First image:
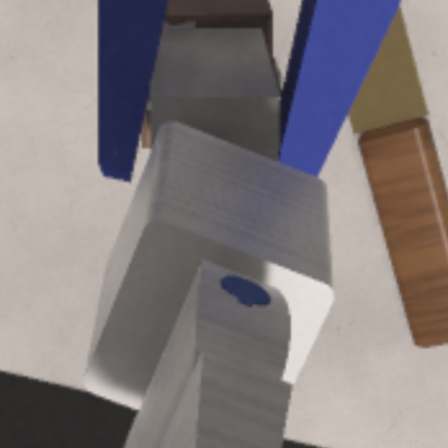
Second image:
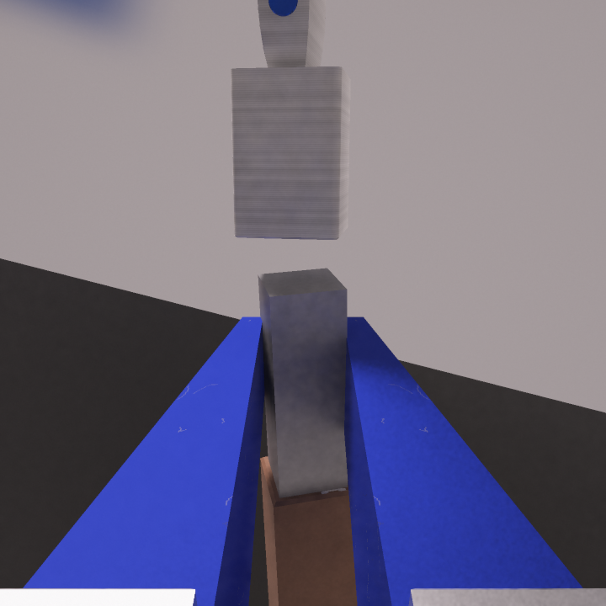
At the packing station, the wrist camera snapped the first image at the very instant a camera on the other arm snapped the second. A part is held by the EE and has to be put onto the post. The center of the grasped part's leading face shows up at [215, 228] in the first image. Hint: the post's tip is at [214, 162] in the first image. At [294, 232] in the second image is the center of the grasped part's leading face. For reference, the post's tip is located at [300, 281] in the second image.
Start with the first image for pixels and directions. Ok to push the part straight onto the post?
Not yet. Swing the part's tail end 3° to the right and 6° toward the top of the picture, pivoting on its leading end. Roll it 22° anticlockwise, as seen from its tail end. Shift the part 0.45 cm toward the top of the picture. Then slide it straight on.
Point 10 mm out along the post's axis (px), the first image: [217, 189]
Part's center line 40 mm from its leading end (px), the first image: [199, 428]
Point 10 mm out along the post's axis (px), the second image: [298, 219]
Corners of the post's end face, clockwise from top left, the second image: [257, 274], [327, 268], [347, 289], [269, 296]
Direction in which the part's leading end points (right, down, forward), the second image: [0.00, 0.97, 0.23]
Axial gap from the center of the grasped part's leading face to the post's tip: 0.69 cm
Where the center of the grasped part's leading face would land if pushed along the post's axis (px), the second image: [295, 273]
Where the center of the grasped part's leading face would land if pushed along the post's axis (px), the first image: [213, 208]
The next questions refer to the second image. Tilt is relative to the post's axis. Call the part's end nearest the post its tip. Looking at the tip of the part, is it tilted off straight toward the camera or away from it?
Toward
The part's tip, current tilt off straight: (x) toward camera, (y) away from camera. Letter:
x
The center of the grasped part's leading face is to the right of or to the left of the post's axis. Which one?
Left
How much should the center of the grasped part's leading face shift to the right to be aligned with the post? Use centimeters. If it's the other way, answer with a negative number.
0.08
